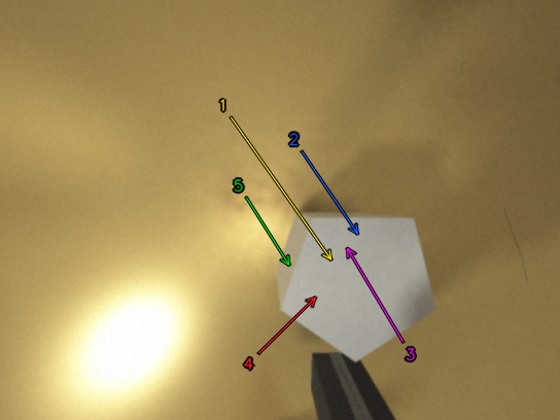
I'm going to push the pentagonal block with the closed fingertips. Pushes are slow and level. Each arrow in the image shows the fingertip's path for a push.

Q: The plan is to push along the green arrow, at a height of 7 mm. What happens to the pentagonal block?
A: It slides, and turns counterclockwise by about 20° (seen from above).
